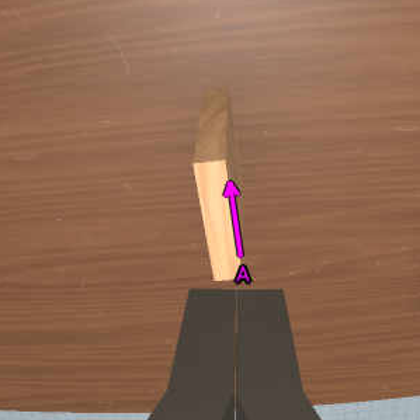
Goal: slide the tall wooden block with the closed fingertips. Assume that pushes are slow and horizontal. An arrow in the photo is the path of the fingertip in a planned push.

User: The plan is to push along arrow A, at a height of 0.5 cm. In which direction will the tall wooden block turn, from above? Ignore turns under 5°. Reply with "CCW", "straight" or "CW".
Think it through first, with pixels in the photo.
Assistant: The push goes from (240, 255) to (230, 183).
In the photo, it goes mostly up.
The center of mass is at (222, 176). Projected to the push's height, it's at (224, 142).
The push's line passes through the center of mass.
Pushing up, through the center of mass, slides it with almost no turn.
Answer: straight
